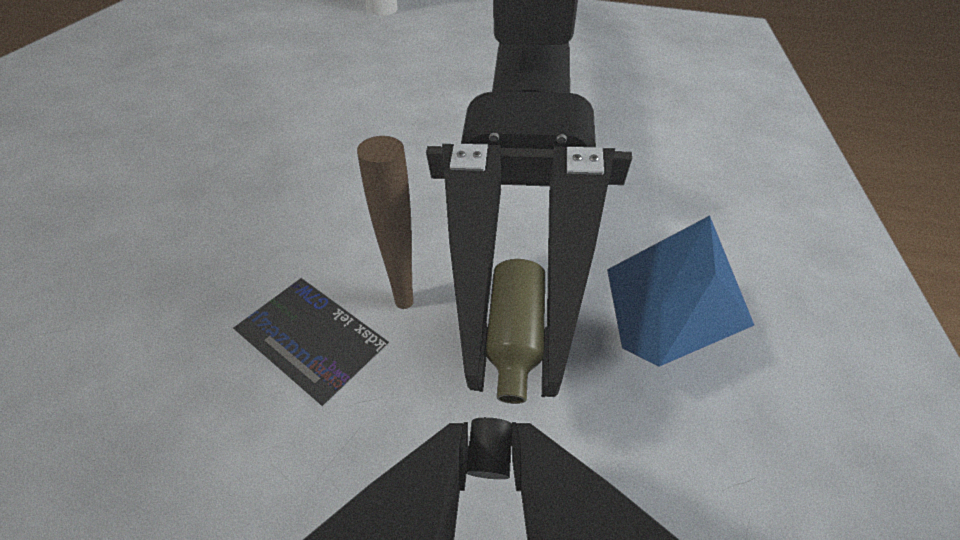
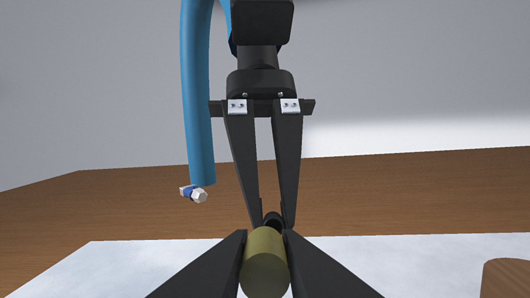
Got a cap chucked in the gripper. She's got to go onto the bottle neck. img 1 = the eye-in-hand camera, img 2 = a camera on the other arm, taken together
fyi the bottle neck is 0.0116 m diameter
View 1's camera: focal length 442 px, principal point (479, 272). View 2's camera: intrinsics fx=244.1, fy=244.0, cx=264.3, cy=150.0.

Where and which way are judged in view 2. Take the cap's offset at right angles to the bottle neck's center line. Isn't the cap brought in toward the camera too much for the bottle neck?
Yes
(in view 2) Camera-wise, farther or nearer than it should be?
Nearer
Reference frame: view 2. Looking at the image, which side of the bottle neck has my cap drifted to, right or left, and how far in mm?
Right, 6.6 mm
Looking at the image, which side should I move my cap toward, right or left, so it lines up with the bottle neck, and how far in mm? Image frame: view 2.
Left, 6.6 mm
